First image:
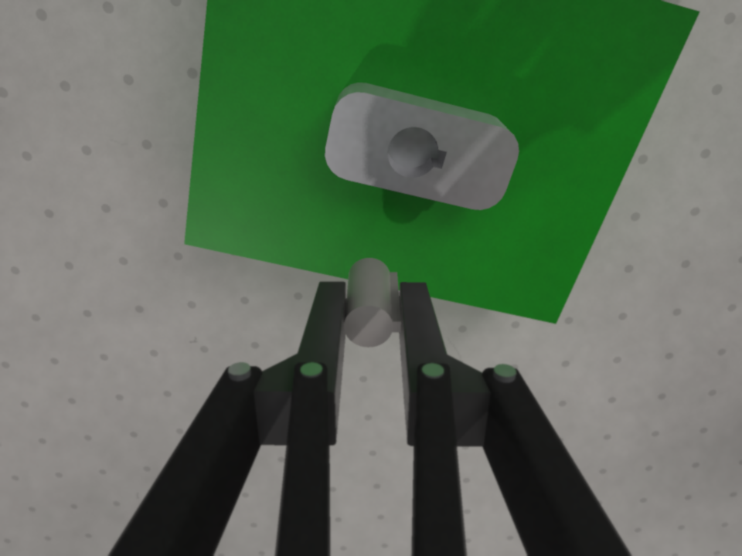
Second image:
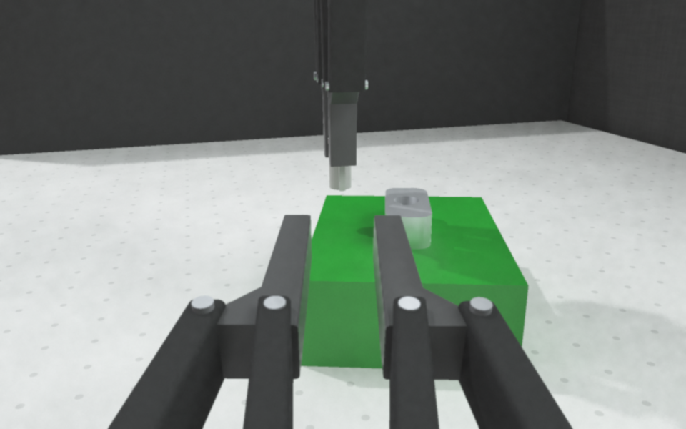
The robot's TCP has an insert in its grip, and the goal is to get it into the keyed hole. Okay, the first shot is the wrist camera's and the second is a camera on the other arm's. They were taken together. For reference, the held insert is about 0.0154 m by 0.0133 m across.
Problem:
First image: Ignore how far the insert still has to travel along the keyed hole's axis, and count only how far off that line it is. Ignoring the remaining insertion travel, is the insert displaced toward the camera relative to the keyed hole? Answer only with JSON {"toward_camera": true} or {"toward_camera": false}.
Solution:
{"toward_camera": false}
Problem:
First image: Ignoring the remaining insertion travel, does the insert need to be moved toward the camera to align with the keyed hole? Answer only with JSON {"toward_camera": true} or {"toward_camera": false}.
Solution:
{"toward_camera": true}
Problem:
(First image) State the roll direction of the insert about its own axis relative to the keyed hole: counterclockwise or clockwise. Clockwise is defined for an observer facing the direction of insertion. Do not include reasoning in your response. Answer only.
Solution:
counterclockwise
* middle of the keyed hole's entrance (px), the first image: x=413, y=152
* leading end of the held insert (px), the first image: x=369, y=276
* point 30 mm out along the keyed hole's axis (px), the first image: x=420, y=184
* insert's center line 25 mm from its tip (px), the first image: x=368, y=317
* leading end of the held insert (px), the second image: x=340, y=187
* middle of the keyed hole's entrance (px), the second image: x=406, y=200
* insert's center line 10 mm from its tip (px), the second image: x=340, y=170
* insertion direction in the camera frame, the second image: [0.01, 0.94, 0.33]
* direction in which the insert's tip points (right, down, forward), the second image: [0.01, 0.94, 0.33]
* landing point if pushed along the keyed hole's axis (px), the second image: x=340, y=197
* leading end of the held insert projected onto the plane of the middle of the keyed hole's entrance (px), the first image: x=369, y=267
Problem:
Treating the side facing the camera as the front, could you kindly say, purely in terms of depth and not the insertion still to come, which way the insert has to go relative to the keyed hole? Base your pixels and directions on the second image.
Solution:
Toward the front
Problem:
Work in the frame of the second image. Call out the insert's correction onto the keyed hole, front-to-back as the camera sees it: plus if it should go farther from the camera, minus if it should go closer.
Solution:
-4.6 mm
